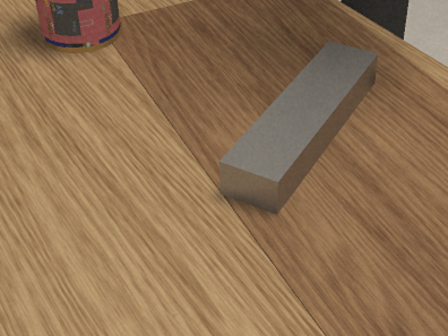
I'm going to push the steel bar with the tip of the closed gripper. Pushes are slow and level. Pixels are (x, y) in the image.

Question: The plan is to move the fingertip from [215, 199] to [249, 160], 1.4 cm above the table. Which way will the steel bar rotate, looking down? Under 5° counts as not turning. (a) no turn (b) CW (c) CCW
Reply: a
